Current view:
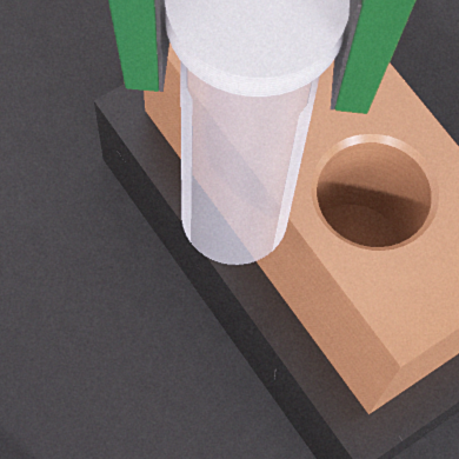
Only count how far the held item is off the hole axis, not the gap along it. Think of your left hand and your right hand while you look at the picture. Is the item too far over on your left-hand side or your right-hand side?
It's too far over on the left-hand side.
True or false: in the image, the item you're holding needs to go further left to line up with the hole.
False
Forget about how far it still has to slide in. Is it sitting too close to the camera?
Yes
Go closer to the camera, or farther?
Farther.
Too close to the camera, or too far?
Too close.
